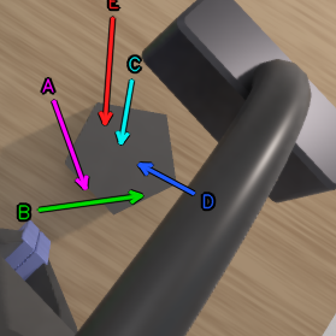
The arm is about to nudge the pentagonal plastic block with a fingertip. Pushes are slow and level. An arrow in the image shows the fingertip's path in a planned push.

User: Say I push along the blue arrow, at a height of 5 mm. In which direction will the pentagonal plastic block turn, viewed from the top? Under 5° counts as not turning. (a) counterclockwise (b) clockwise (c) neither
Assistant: c
